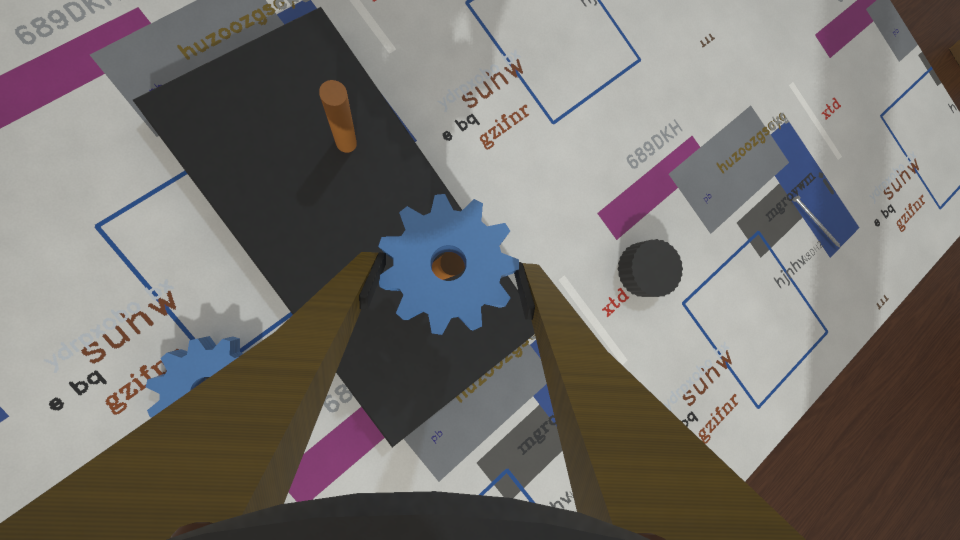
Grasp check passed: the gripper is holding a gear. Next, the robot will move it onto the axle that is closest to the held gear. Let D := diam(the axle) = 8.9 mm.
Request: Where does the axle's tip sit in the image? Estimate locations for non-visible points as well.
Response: [453, 262]
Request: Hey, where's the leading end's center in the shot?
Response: [448, 268]
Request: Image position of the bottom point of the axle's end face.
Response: [452, 275]
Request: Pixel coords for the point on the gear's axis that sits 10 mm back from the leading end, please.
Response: [448, 263]
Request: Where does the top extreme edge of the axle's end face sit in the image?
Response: [453, 250]
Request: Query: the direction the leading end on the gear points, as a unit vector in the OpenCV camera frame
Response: [-0.08, 0.12, 0.99]
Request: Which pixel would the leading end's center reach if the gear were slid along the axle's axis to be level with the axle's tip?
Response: [444, 269]
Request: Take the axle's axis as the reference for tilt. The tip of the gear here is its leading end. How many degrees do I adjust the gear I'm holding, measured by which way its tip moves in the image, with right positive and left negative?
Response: -8°
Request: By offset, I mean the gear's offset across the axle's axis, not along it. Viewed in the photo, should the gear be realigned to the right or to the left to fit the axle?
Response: Right
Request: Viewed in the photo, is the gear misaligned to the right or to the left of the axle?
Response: Left
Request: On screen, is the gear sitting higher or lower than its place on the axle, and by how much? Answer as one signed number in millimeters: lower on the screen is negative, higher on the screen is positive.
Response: -2.5 mm
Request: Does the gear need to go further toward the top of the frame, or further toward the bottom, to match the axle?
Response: Further toward the top
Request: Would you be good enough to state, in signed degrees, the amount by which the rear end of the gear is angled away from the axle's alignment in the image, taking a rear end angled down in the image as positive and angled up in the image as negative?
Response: -3°
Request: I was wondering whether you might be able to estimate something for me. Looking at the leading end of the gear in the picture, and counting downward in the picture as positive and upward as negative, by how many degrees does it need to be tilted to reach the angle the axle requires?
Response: -3°
